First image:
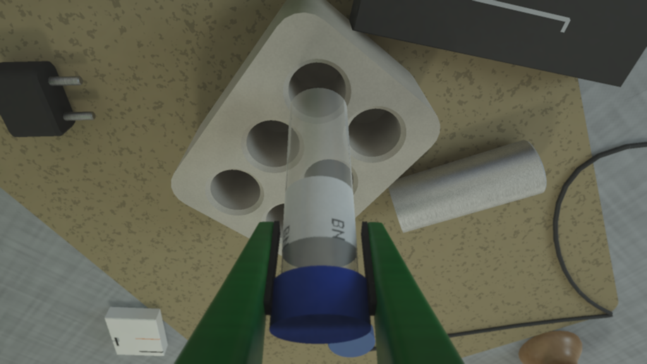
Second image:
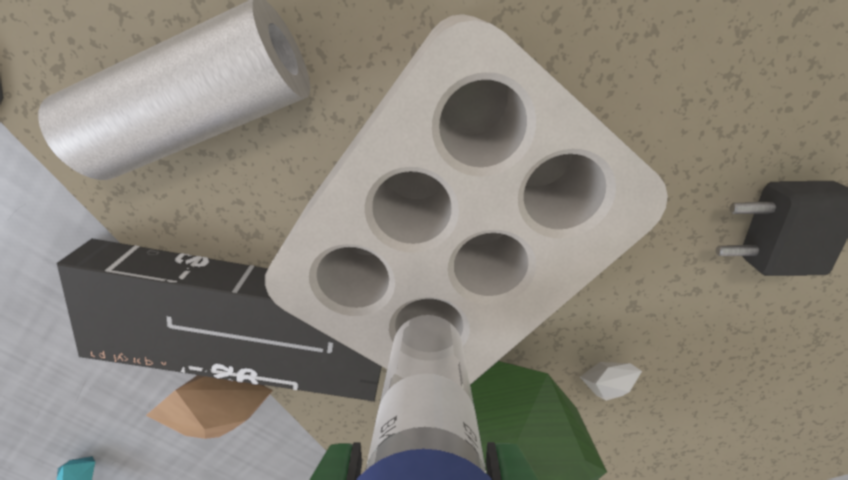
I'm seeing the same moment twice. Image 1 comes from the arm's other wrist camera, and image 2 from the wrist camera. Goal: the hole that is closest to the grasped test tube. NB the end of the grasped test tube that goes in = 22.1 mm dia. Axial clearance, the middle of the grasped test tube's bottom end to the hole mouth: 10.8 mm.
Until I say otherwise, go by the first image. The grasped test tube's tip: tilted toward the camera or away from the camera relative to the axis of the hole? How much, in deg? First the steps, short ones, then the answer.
Tip at [318, 108]
50 mm back along its center line: [319, 220]
If it were straight, that would be at [319, 181]
The difference has a component of 44.9 px away from the camera
At about 2.7 px/mm, that's 44.9 / 2.7 = 16.6 mm
Its back end leans asin(16.6 / 50) = 19° that way, so its tip points toward the camera
Answer: Toward, 19 degrees
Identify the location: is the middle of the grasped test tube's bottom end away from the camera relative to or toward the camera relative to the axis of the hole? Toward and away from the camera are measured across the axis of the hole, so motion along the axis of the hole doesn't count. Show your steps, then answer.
The first image: tip at [318, 108], hole at [317, 92]
The second image: tip at [427, 347], hole at [429, 330]
Let g be the gap along the axis, d the offset away from the first image's camera, and s the offset to the right in the first image
s ≈ 0.3 mm
In the first image it looks 5.9 mm out along the axis: 0.37 g + 0.93 d = 5.9
In the second image it looks 5.4 mm out along the axis: 0.64 g - 0.77 d + 0.01 s = 5.4
Solving: g = 10.9 mm, d = 2.0 mm
Answer: Away
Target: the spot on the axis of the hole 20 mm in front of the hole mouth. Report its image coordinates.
[317, 113]
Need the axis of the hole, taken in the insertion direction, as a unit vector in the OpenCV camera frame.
[-0.02, -0.55, 0.83]
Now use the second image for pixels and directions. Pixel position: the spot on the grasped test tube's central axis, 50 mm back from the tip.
[426, 443]
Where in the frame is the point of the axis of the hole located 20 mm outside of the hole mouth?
[428, 373]
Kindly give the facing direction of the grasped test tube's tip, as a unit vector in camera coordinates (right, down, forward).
[0.02, -0.16, 0.99]
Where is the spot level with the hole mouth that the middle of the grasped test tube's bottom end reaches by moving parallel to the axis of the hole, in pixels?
[428, 325]
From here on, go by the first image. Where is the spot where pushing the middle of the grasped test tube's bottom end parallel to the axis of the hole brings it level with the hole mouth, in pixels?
[318, 97]
